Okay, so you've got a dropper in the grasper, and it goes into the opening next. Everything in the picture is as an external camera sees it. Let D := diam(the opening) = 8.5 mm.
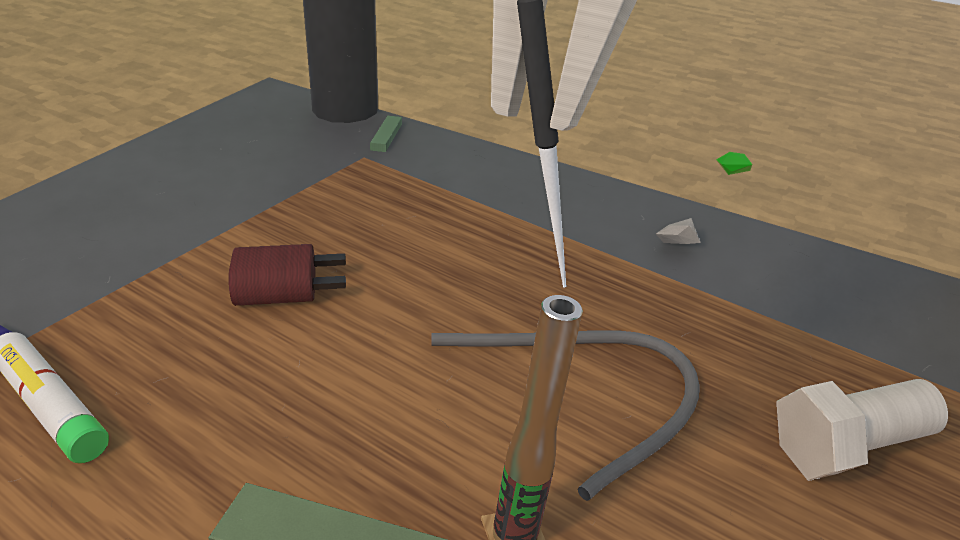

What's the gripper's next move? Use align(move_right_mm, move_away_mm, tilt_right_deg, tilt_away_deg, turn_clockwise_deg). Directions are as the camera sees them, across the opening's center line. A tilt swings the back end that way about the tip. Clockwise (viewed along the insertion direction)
align(0.6, -1.3, 16, -3, 0)
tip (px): (564, 286)
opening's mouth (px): (562, 306)
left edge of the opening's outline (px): (549, 304)
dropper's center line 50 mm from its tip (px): (546, 139)
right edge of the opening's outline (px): (575, 309)
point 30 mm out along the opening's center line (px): (578, 228)
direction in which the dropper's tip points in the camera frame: [0.16, 0.87, 0.47]
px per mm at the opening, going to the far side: 1.8
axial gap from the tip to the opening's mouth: 7.2 mm
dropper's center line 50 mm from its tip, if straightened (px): (593, 145)
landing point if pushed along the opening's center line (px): (561, 304)
